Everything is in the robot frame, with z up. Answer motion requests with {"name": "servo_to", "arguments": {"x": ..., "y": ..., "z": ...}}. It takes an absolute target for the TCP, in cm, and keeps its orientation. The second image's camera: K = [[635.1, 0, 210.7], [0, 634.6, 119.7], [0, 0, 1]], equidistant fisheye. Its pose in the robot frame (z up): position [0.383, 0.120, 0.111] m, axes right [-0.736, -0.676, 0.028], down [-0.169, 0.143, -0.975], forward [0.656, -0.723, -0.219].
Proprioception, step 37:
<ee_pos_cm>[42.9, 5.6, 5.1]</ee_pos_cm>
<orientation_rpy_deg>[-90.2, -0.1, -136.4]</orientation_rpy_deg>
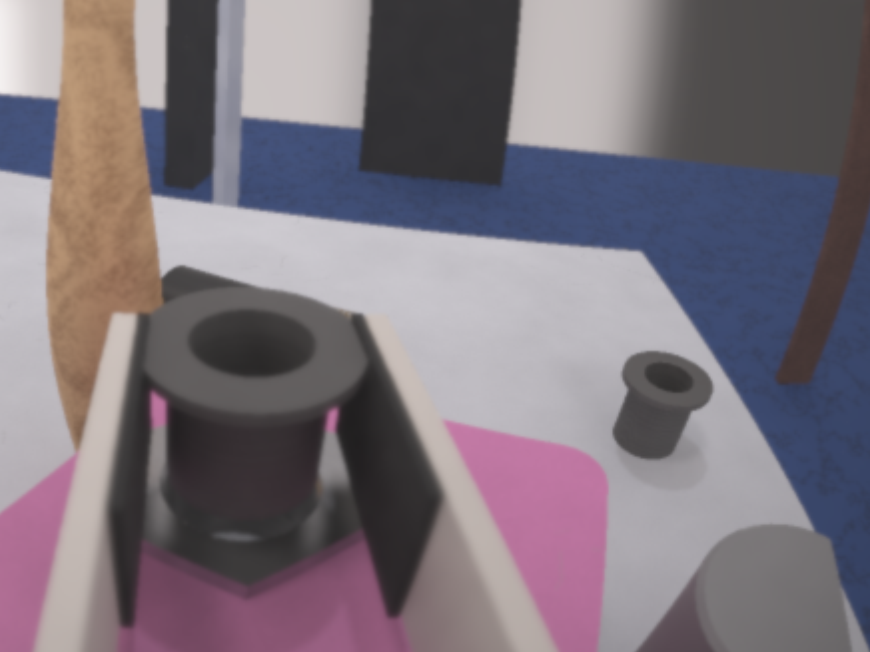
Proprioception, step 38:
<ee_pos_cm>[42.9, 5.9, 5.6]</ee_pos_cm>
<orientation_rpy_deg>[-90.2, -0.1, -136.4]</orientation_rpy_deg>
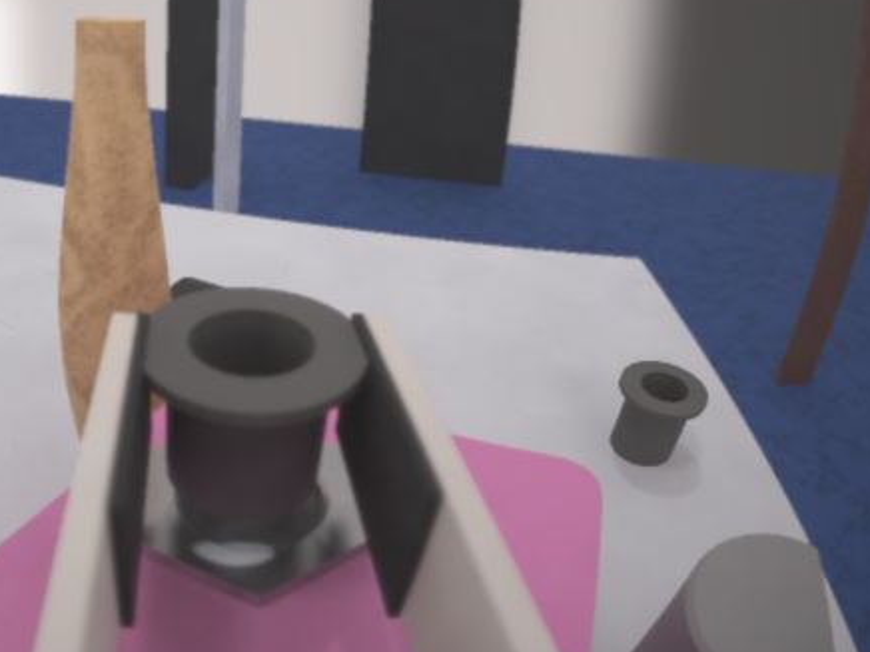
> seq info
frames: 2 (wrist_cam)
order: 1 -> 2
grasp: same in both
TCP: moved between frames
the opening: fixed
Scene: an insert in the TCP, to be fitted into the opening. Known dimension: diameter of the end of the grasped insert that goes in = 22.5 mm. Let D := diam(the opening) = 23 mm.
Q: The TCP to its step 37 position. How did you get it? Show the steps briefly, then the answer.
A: Now at [42.9, 5.9, 5.6]
Move by [0.0, -0.3, -0.5]
x: 42.9 + 0.0 = 42.9
y: 5.9 - 0.3 = 5.6
z: 5.6 - 0.5 = 5.1
So: {"name": "servo_to", "arguments": {"x": 42.9, "y": 5.6, "z": 5.1}}
